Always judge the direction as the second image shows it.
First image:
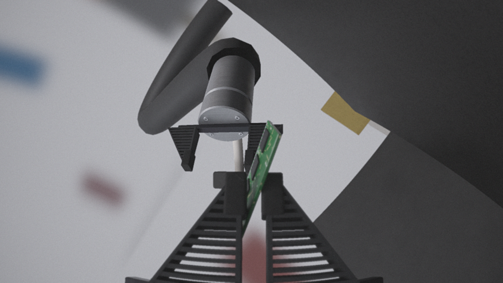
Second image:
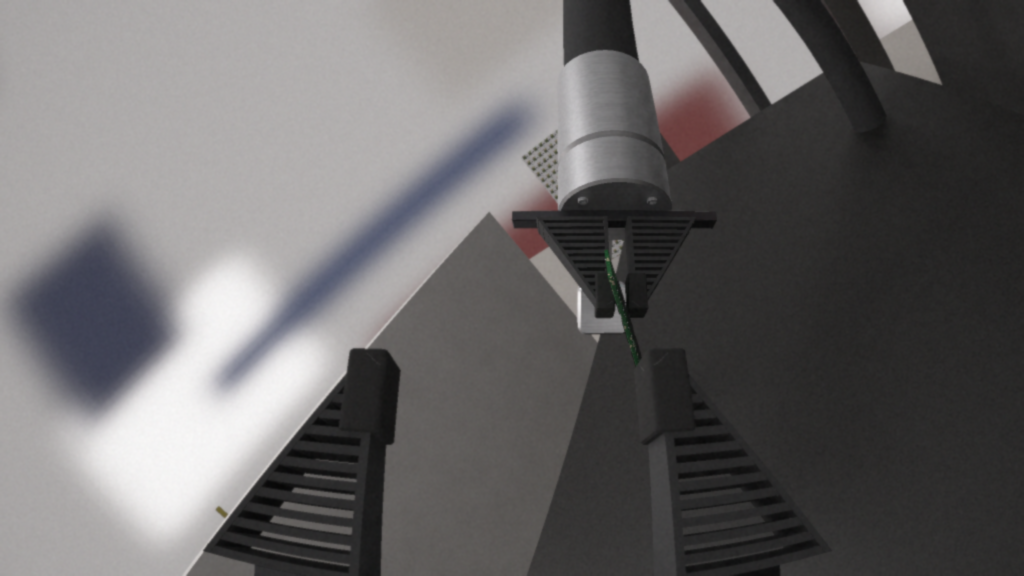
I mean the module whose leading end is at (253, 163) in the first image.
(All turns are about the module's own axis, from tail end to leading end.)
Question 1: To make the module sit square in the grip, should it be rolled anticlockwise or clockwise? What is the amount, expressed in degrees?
19 degrees clockwise
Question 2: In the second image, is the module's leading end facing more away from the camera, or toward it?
toward
